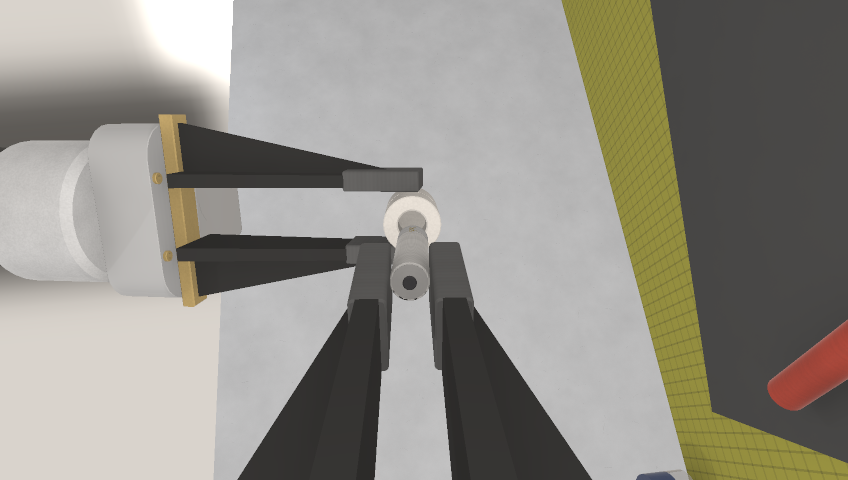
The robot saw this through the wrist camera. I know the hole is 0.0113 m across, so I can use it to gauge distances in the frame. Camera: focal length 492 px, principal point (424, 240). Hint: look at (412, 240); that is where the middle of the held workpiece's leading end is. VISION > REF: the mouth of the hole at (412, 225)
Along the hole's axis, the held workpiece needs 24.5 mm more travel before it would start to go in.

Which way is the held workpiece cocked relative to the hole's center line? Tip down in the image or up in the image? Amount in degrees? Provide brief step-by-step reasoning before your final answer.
Tip at (412, 240)
30 mm back along its center line: (410, 265)
If it were straight, that would be at (413, 264)
The difference has a component of 1.2 px down in the image
At about 3.36 px/mm, that's 1.2 / 3.36 = 0.4 mm
Its back end leans asin(0.4 / 30) = 1° that way, so its tip points up in the image
=> Up, 1°

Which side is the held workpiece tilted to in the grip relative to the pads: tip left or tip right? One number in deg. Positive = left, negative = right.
-2

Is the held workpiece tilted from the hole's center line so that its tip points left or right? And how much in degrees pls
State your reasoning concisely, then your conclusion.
Tip at (412, 240)
30 mm back along its center line: (410, 265)
If it were straight, that would be at (413, 264)
The difference has a component of 2.9 px left
At about 3.5 px/mm, that's 2.9 / 3.5 = 0.8 mm
Its back end leans asin(0.8 / 30) = 2° that way, so its tip points right
=> Right, 2°

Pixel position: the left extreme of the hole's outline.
(397, 225)

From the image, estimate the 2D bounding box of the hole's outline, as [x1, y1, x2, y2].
[398, 211, 426, 238]

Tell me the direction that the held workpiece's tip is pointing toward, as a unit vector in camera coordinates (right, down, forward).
[0.00, -0.25, 0.97]

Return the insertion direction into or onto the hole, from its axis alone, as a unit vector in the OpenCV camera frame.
[-0.03, -0.24, 0.97]

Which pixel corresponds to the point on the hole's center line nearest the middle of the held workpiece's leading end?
(412, 239)

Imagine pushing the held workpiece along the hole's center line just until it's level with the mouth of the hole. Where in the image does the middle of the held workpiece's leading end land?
(412, 225)
